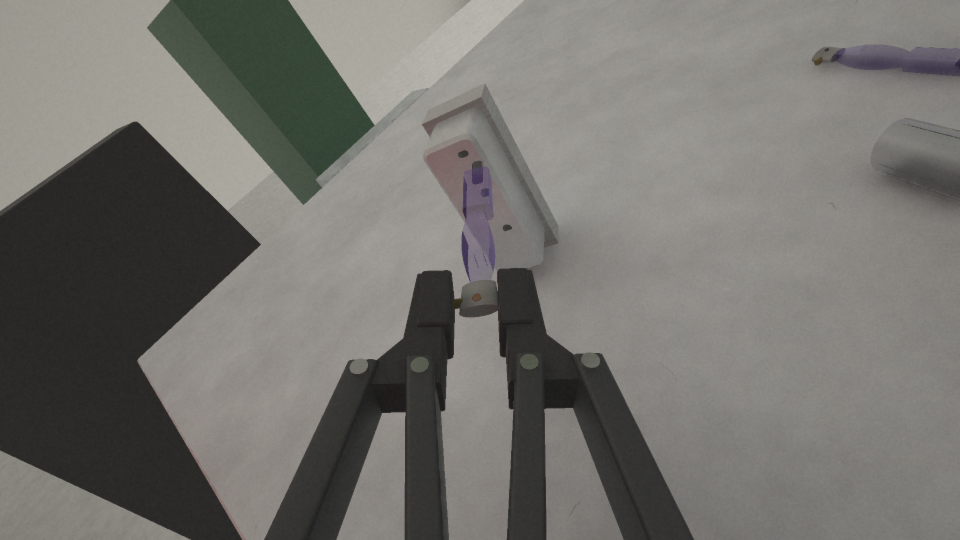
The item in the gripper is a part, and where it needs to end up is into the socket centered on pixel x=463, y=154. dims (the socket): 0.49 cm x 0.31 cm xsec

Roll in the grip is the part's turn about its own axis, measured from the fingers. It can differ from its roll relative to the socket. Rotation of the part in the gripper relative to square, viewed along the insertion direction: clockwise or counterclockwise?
Counterclockwise
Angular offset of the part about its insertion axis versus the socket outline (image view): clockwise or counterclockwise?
clockwise
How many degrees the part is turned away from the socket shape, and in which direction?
13° clockwise
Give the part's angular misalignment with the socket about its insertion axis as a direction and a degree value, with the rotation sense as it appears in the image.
clockwise 13 deg
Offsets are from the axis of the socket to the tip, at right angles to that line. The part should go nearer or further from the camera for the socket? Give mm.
Further, 5.9 mm.
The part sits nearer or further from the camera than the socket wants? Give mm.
Nearer, 5.9 mm.
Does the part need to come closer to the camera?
No.
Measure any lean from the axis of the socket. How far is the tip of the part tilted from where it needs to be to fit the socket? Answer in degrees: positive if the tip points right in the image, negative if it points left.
-8°
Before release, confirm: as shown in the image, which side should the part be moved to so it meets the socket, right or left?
Left
